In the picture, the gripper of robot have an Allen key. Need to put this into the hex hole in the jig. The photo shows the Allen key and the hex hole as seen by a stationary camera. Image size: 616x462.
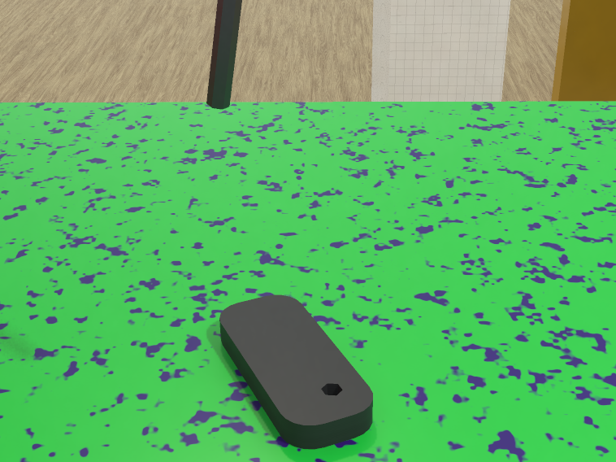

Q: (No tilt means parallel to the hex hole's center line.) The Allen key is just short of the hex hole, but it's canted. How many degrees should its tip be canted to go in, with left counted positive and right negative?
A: -10°
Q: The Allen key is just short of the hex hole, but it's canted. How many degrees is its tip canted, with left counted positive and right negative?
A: +10°
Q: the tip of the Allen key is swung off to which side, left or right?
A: left
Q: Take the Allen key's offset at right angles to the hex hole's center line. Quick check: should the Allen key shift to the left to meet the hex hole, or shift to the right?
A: It should shift to the right.
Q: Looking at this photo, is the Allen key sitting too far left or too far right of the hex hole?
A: It's sitting too far left.
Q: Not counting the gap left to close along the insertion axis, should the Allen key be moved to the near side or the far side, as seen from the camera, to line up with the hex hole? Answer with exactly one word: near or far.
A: far
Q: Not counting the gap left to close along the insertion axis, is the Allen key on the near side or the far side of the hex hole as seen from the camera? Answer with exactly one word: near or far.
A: near
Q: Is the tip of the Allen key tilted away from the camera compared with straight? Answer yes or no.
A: no
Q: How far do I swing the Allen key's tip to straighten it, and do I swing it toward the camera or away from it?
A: 3°, away from the camera
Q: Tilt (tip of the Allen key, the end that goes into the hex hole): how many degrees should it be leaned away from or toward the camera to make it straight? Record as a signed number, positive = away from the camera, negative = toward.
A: 3°
